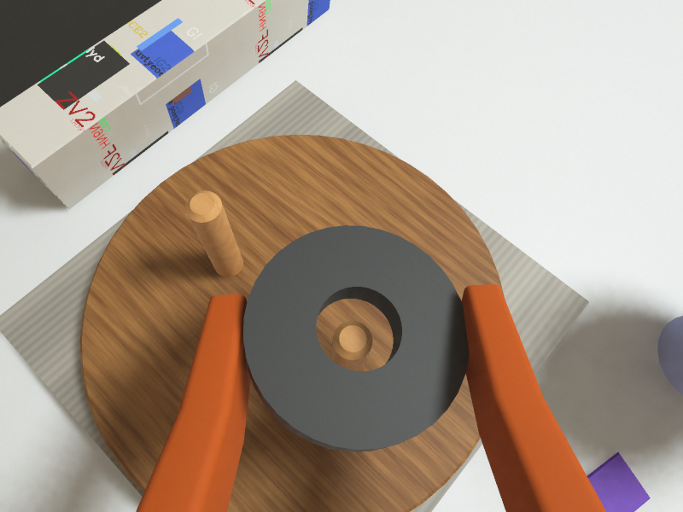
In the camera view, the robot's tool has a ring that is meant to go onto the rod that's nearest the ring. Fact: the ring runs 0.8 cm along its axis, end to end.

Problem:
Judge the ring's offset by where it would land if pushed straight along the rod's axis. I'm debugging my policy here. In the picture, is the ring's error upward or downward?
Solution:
Downward
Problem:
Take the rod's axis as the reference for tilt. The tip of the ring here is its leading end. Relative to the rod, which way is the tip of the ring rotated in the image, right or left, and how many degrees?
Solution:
Left, 7 degrees
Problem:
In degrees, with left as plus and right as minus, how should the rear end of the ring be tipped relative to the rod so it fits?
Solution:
+7°
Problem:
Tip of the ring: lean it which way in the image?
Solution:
Right
